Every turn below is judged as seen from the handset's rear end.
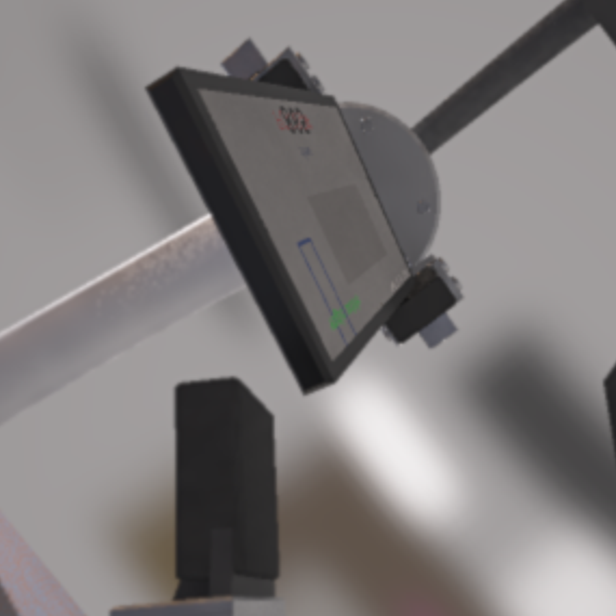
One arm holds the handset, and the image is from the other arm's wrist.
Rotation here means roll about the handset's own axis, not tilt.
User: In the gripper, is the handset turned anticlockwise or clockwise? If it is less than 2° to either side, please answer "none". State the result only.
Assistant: anticlockwise
